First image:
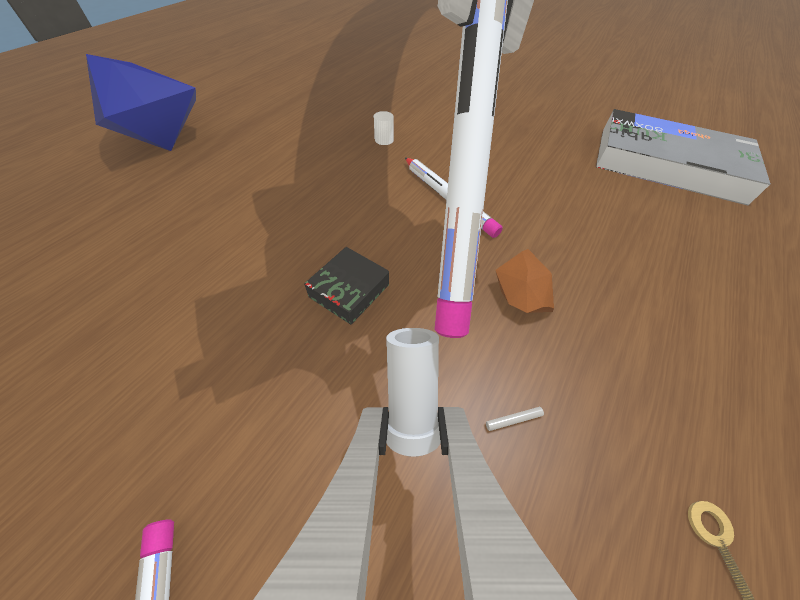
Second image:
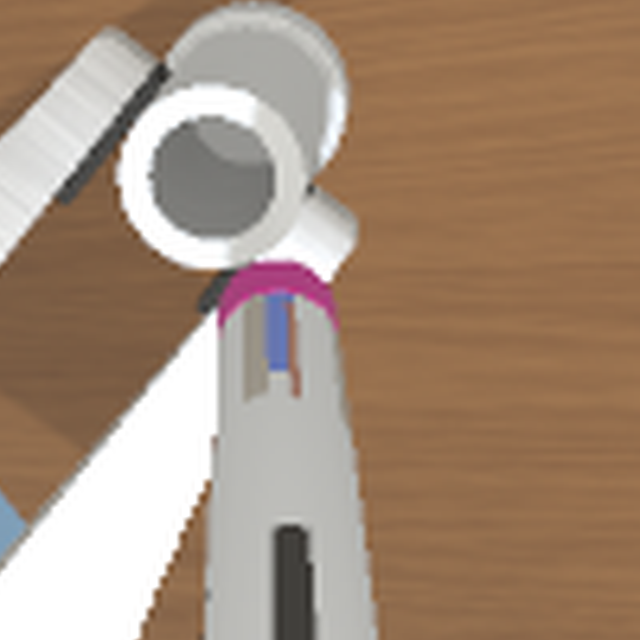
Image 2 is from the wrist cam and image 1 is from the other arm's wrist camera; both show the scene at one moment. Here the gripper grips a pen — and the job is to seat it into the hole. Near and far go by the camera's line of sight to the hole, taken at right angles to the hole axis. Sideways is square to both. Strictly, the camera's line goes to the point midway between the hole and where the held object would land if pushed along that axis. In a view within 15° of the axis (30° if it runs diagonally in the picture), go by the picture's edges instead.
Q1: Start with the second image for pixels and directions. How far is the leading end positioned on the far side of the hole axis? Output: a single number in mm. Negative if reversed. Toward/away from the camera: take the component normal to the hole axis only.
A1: 8.3
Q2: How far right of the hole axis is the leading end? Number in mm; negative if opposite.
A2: 9.8
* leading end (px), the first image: (451, 333)
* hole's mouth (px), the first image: (412, 336)
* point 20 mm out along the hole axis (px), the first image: (412, 276)
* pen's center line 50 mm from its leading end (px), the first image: (469, 159)
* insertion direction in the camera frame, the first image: [0.01, 0.96, 0.28]
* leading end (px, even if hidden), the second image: (277, 311)
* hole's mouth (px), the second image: (212, 178)
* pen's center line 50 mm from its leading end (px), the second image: (286, 539)
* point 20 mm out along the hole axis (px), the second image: (181, 237)
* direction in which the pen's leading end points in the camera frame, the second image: [0.01, -0.17, 0.98]
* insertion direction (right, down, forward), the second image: [0.11, -0.17, 0.98]
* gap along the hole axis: 3.1 mm
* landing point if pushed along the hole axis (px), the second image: (280, 301)
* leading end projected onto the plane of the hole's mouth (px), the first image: (450, 342)
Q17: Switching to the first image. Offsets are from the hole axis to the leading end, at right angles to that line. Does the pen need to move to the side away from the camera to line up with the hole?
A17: Yes
